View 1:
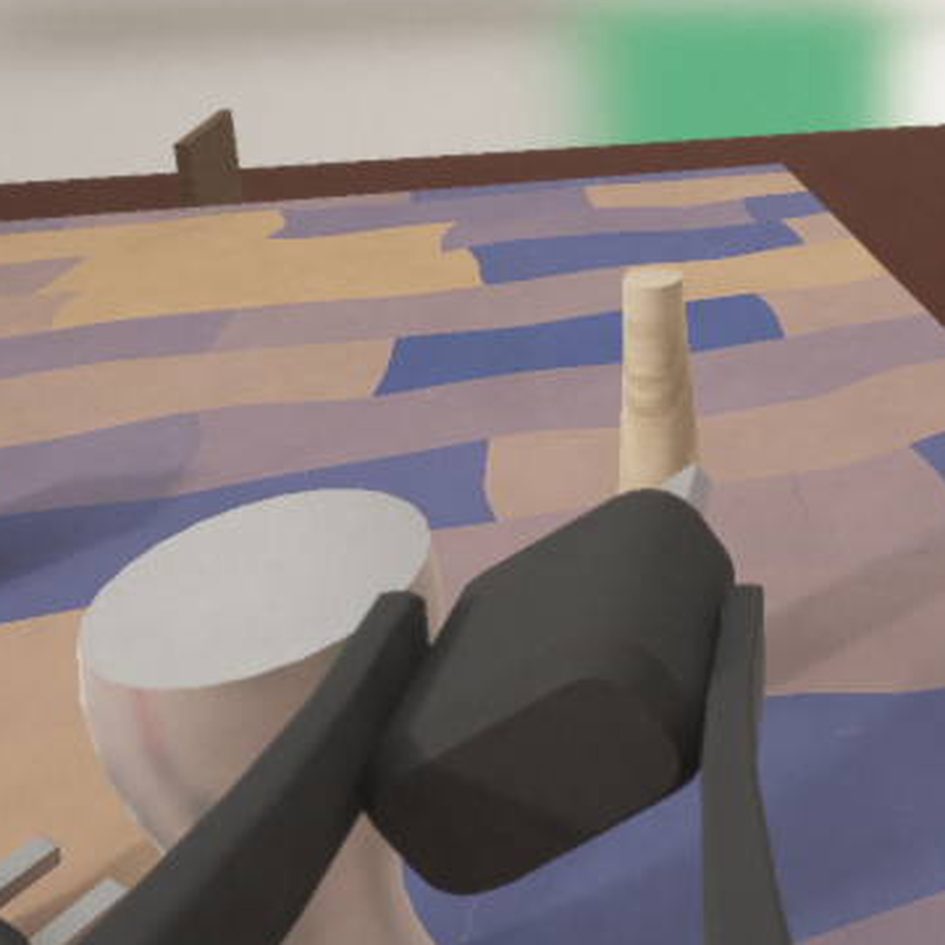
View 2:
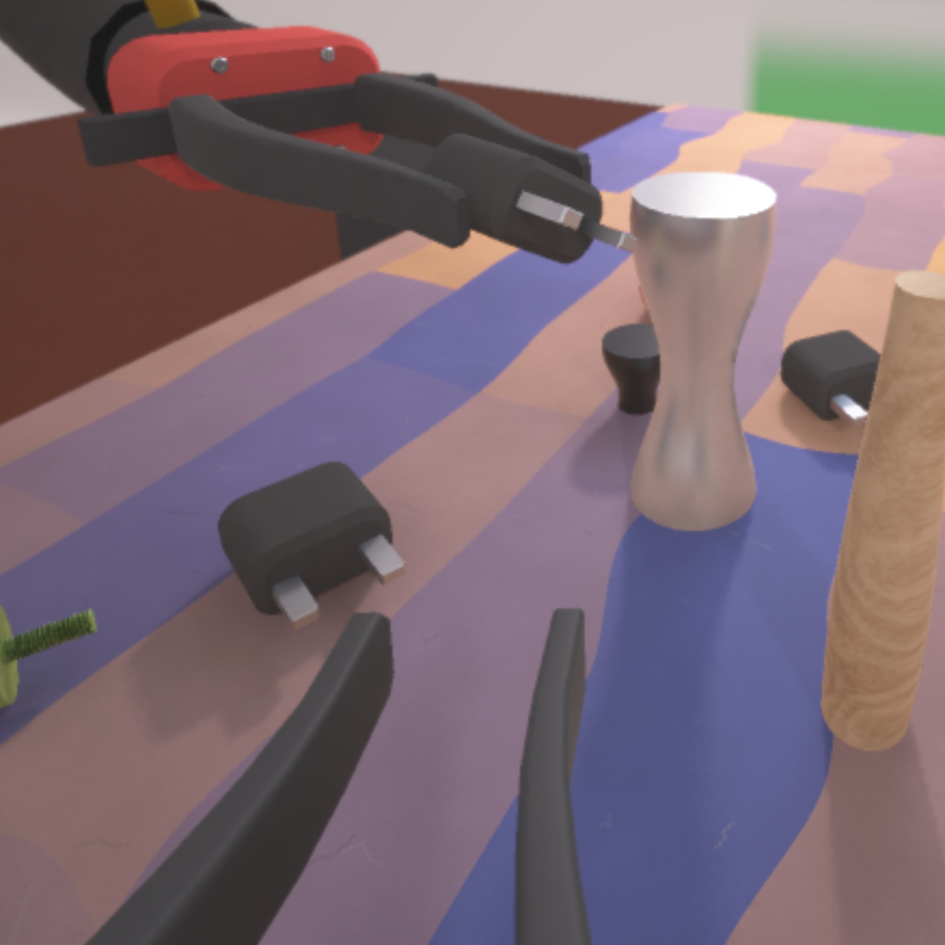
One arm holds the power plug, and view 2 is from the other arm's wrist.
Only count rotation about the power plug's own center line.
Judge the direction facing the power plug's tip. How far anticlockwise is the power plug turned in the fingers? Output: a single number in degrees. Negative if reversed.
-31.8
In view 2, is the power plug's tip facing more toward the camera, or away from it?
toward
